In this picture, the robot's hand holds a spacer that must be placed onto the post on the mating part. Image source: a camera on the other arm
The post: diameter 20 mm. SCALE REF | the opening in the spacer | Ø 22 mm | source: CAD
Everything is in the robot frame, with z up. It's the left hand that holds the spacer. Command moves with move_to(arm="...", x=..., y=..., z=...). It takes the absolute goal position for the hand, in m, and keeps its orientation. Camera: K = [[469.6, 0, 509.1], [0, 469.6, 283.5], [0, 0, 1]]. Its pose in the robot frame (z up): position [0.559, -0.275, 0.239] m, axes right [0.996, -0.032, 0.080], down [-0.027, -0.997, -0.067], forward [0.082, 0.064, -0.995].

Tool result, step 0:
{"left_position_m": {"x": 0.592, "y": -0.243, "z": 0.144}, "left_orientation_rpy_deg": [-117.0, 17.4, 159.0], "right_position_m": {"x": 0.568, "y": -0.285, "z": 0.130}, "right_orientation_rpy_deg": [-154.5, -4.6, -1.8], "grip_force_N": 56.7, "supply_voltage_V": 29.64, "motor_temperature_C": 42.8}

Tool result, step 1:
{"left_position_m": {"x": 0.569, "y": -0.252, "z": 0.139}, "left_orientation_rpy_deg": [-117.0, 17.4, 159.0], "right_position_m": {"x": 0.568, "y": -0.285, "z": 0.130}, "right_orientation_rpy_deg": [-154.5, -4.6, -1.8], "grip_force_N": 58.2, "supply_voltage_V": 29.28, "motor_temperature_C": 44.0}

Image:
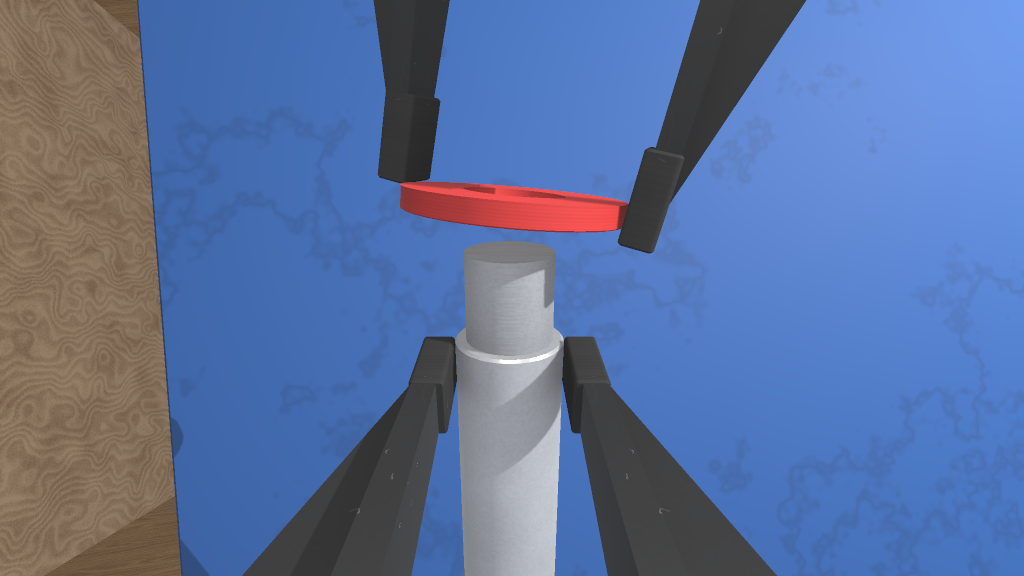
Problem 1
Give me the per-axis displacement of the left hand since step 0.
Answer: {"x": -0.023, "y": -0.009, "z": -0.005}
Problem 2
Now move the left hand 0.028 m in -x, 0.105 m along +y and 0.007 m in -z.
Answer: move_to(arm="left", x=0.541, y=-0.147, z=0.132)
